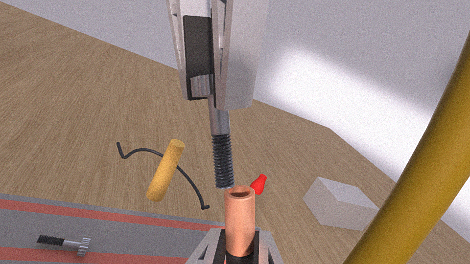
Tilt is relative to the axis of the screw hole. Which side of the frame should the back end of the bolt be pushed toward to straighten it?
Right
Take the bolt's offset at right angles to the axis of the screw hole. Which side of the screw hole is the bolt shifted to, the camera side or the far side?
The camera side, 2 mm.
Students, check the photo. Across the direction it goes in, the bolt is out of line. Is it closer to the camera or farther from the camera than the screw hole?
Closer
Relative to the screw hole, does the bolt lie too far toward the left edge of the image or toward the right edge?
It lies too far toward the left edge.
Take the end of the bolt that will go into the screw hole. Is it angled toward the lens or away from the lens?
Toward the lens
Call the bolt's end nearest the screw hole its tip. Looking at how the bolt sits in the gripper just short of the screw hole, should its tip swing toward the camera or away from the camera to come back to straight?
Its tip should swing 11.1° away from the camera.
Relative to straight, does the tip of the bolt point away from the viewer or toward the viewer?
toward
